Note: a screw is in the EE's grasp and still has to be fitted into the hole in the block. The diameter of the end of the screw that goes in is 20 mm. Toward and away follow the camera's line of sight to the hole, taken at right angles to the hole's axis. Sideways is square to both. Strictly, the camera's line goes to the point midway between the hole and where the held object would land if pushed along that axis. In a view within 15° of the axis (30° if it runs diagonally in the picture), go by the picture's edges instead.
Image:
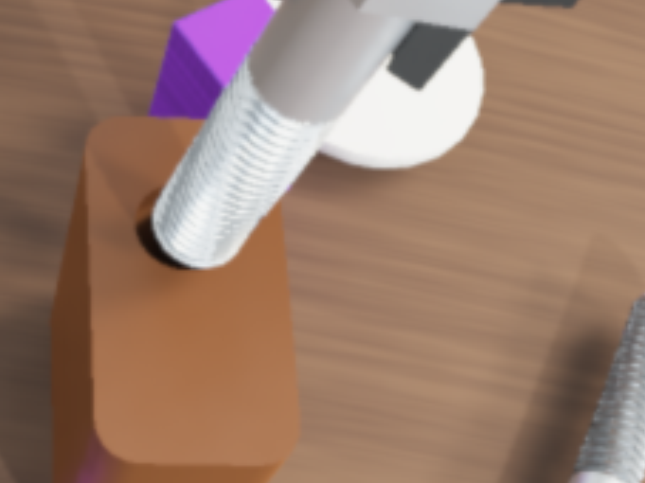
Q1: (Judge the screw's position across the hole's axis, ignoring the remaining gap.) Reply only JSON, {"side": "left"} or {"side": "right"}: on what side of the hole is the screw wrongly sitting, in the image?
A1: {"side": "right"}
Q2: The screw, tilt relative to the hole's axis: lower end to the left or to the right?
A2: left
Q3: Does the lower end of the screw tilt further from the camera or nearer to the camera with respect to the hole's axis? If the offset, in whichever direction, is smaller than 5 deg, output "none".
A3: none
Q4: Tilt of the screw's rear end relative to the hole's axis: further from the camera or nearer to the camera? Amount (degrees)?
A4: nearer, 1.2 deg
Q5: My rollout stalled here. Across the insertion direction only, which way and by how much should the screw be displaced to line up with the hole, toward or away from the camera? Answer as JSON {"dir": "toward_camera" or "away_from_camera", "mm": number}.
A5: {"dir": "away_from_camera", "mm": 3}
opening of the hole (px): [183, 226]
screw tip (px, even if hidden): [196, 225]
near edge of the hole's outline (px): [168, 266]
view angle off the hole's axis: 29.8 deg
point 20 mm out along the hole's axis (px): [199, 180]
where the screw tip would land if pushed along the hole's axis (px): [190, 241]
